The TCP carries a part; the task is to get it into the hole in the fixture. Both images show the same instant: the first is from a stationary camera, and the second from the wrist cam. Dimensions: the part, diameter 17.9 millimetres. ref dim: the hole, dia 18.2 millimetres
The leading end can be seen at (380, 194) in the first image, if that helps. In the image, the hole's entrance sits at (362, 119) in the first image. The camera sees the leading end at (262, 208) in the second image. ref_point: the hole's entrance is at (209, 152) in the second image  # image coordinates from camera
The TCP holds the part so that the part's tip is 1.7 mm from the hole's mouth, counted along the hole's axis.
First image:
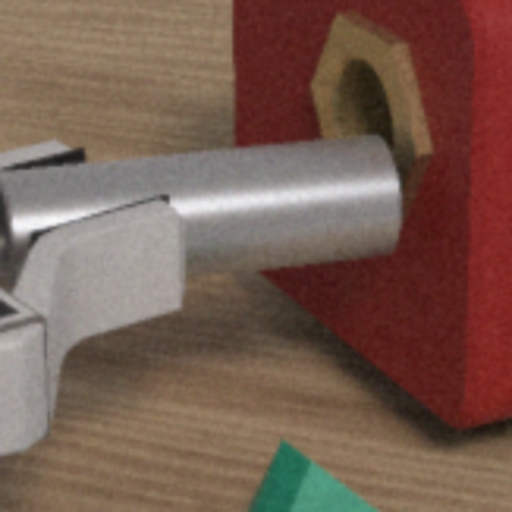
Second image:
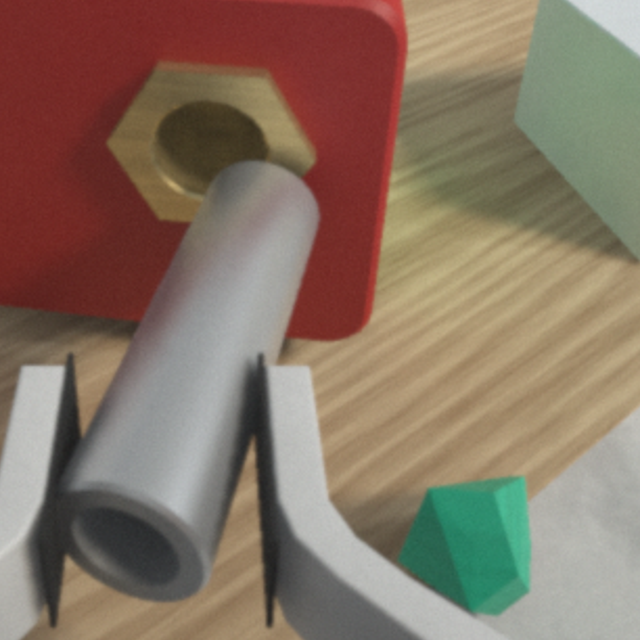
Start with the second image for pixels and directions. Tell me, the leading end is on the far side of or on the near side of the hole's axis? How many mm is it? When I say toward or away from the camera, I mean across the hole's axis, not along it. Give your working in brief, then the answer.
The second image: leading end at (262, 208), hole at (209, 152)
The first image: leading end at (380, 194), hole at (362, 119)
Let g be the gap along the axis, d the offset away from the second image's camera, and s the offset to the right in the second image
s ≈ 9.7 mm
In the second image it looks 6.7 mm out along the axis: 0.59 g + 0.81 d - 0.05 s = 6.7
In the first image it looks -0.6 mm out along the axis: 0.89 g + 0.22 d - 0.39 s = -0.6
Solving: g = 1.7 mm, d = 7.6 mm
Answer: 7.6 mm to the far side
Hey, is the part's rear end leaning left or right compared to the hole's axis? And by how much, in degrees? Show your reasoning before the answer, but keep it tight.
Leading end at (262, 208)
50 mm back along its center line: (150, 485)
If it were straight, that would be at (227, 506)
The difference has a component of 79.2 px left
At about 9.3 px/mm, that's 79.2 / 9.3 = 8.5 mm
Its rear end leans asin(8.5 / 50) = 10° that way, so its leading end points right
Answer: 10° left
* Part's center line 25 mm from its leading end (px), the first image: (217, 212)
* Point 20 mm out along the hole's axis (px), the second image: (190, 238)
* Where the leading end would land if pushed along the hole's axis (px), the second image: (263, 202)
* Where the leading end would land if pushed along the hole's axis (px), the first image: (390, 192)
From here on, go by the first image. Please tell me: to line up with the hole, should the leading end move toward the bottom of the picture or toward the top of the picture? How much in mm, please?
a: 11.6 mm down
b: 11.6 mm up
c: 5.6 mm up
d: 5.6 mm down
b
